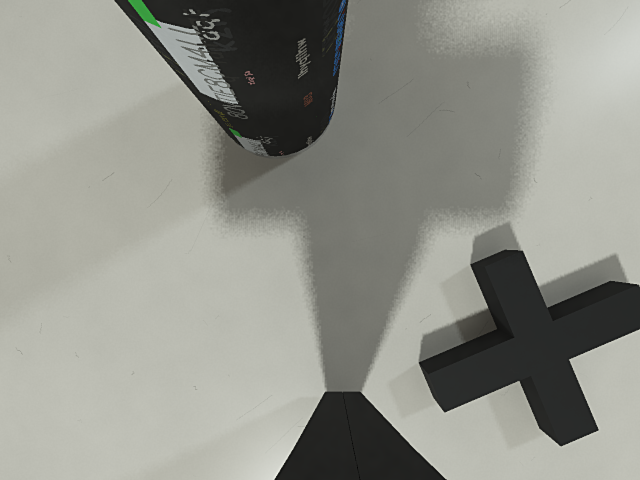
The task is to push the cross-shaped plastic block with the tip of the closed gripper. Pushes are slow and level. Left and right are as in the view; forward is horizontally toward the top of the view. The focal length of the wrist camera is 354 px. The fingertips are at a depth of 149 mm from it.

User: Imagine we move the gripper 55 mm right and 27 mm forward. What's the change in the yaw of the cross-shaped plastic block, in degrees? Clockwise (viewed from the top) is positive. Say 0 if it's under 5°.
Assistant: 10
